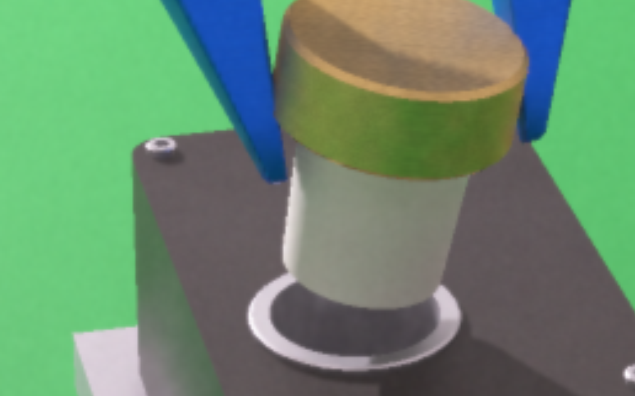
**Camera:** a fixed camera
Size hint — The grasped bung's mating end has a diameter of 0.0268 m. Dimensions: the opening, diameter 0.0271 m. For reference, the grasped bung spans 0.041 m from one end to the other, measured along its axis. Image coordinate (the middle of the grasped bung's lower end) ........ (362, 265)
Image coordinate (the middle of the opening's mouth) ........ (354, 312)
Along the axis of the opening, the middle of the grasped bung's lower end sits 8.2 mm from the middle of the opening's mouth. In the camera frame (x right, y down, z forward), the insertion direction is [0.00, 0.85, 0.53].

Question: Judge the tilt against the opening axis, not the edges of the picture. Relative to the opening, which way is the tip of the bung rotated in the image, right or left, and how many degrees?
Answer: Left, 9 degrees
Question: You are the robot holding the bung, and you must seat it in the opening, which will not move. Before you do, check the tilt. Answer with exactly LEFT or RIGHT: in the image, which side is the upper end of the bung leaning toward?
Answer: RIGHT
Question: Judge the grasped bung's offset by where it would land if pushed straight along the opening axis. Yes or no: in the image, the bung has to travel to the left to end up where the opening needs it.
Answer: Yes
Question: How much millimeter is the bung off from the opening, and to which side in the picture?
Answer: 1.0 mm to the right
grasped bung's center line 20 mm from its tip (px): (383, 154)
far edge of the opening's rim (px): (355, 269)
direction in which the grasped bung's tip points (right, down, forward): [-0.15, 0.83, 0.54]
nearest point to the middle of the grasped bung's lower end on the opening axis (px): (355, 266)
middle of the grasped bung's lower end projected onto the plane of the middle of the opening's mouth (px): (361, 311)
